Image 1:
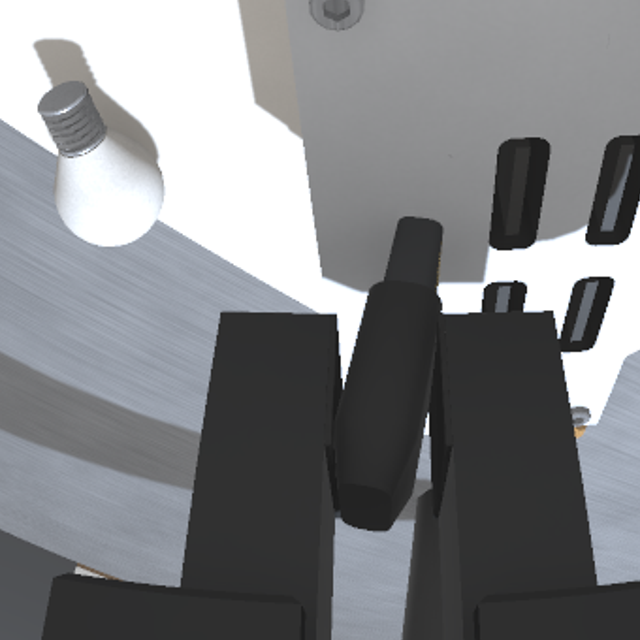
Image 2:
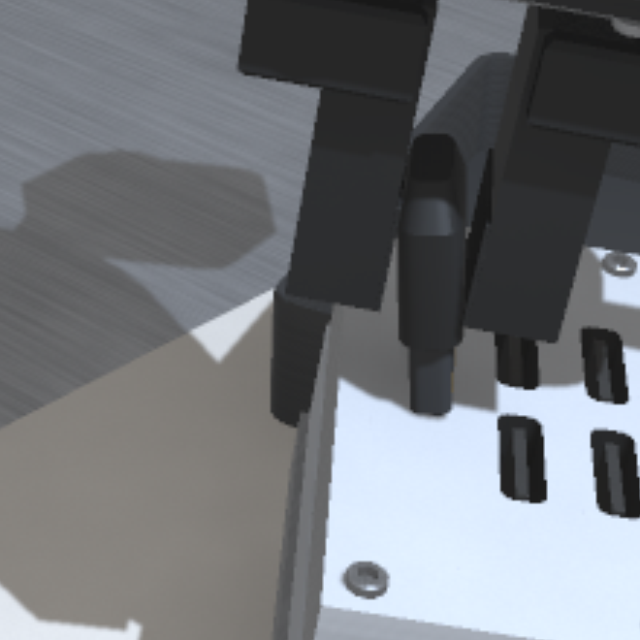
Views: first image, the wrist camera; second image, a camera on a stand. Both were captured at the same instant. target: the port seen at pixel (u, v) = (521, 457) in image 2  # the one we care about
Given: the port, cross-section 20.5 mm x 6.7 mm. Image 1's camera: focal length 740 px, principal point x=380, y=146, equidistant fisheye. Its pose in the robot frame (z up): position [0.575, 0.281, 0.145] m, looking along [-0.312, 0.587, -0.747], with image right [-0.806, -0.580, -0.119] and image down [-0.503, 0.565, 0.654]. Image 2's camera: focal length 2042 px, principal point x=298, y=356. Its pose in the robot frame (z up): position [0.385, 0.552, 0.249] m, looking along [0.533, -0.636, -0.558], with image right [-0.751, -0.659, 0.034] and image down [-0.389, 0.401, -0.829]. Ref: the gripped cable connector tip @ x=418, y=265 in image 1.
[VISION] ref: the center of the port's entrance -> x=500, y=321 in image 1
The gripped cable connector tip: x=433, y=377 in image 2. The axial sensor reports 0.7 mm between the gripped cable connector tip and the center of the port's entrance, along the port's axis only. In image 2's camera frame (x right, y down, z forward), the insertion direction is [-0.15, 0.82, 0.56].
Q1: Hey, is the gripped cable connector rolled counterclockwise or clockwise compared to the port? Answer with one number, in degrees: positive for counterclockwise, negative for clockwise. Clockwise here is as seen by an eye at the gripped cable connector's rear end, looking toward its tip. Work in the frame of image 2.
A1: -2
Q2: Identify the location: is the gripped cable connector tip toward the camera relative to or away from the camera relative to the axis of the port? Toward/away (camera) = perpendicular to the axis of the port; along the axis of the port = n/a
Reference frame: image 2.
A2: away
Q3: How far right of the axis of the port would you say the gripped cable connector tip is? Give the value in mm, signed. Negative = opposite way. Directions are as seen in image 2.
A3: -15.2
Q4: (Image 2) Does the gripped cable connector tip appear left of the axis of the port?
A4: yes
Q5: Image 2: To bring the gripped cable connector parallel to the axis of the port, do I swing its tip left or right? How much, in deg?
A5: left, 11 deg
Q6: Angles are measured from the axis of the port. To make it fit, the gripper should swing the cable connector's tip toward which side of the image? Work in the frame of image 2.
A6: Left
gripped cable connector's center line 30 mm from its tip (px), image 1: x=376, y=457
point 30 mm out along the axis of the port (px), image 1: x=521, y=498
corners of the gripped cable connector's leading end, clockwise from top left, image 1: x=398, y=213, x=444, y=219, x=435, y=310, x=395, y=304
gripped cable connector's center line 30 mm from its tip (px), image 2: x=432, y=199
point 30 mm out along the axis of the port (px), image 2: x=569, y=280
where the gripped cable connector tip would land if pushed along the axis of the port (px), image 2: x=432, y=381
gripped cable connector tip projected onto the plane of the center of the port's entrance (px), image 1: x=418, y=261
